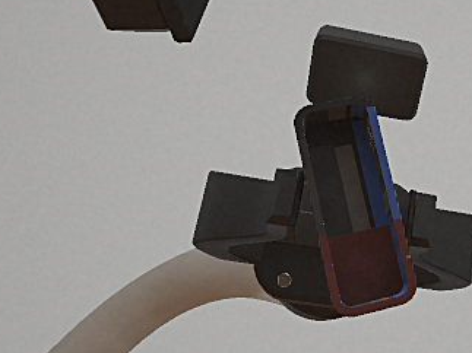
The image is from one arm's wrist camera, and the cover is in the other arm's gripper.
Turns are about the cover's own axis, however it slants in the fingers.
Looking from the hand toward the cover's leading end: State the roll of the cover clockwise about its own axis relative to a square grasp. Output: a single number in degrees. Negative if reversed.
21.6
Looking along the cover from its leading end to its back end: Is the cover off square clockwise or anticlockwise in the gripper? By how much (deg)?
21.6° anticlockwise
